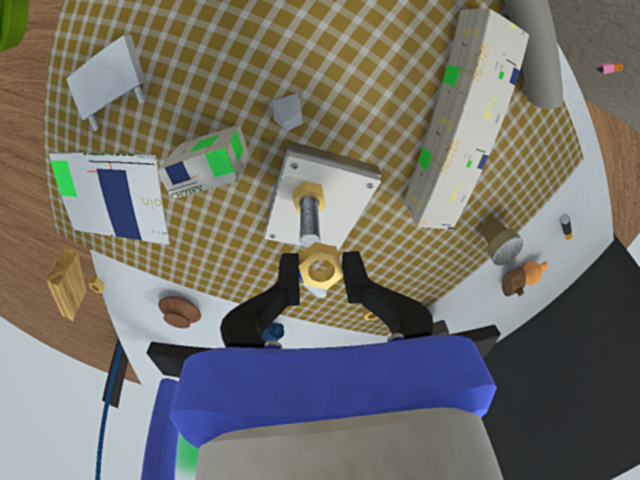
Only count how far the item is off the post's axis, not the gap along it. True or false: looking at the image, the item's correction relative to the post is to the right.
False
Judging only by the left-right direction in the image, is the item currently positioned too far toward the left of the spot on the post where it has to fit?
No
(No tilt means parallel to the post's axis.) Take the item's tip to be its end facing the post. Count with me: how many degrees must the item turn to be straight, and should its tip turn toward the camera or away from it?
23 degrees, toward the camera.
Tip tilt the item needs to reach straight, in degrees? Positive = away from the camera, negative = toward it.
-23°
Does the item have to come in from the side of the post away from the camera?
No
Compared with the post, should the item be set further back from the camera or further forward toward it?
Further back
